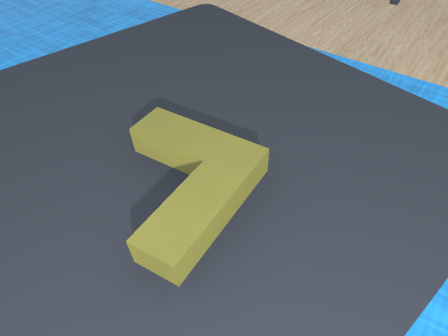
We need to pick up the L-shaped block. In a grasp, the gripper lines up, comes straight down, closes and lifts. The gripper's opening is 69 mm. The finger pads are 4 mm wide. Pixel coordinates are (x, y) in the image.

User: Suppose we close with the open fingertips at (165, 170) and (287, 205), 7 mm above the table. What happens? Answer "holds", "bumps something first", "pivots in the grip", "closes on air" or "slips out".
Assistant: holds
